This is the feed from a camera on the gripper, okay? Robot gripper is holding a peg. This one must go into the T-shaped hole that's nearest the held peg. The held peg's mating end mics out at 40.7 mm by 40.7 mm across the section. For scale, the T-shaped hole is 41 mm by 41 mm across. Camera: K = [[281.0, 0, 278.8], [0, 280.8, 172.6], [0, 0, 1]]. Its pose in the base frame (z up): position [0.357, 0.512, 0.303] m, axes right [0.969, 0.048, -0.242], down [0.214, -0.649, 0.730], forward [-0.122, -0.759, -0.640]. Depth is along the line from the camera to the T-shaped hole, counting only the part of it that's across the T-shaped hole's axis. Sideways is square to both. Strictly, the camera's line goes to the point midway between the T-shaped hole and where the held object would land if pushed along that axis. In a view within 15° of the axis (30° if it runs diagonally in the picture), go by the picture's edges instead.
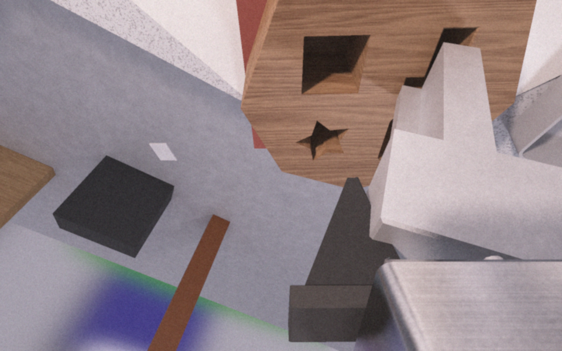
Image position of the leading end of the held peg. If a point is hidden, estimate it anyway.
[443, 78]
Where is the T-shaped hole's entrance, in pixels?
[445, 64]
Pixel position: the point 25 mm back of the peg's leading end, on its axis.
[443, 103]
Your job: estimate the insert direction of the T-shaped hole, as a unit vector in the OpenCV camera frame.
[-0.01, -0.75, 0.66]
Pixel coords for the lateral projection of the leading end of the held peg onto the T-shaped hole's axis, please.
[453, 73]
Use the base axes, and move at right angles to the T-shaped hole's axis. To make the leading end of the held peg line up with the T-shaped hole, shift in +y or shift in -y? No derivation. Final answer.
+y
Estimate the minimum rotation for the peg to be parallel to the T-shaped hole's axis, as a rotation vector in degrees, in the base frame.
[-4, 20, 1]
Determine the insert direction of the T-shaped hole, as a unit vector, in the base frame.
[-0.25, -0.02, -0.97]
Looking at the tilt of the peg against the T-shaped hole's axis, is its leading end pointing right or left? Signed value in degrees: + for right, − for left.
15
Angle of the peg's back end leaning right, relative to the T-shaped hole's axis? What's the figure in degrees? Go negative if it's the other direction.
-15
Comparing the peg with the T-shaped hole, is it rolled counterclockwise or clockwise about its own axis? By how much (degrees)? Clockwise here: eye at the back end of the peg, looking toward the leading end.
2° clockwise
